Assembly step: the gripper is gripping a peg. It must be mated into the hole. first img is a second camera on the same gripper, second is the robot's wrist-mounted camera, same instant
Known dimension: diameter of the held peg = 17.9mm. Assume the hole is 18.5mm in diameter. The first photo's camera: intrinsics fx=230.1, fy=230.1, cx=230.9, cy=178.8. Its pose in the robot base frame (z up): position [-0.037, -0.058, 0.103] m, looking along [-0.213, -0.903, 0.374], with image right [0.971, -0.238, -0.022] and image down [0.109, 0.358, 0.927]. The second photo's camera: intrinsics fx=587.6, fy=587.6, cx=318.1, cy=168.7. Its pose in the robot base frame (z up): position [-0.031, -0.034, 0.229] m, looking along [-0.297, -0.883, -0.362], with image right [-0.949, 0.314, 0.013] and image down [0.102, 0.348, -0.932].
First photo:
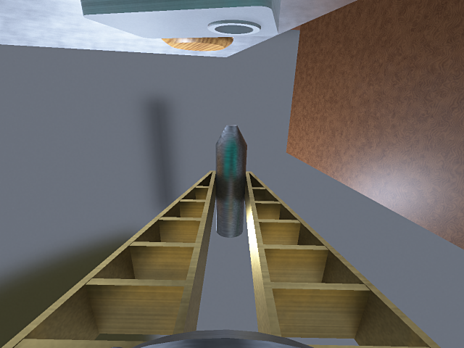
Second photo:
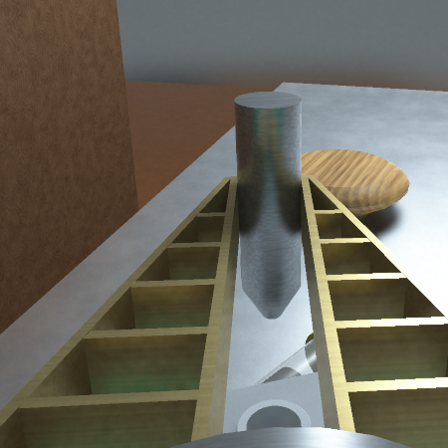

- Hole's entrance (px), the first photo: x=234, y=29
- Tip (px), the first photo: x=231, y=125
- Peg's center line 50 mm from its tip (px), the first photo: x=230, y=205
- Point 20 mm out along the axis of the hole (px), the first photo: x=233, y=75
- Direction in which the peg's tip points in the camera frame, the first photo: [0.02, -0.93, -0.37]
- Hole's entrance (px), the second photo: x=273, y=426
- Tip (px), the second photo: x=271, y=313
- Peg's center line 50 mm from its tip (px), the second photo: x=269, y=161
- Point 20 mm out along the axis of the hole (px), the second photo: x=272, y=378
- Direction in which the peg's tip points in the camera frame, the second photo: [-0.01, 0.93, 0.36]
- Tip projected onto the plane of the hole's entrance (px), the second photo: x=273, y=426
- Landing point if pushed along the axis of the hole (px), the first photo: x=234, y=29
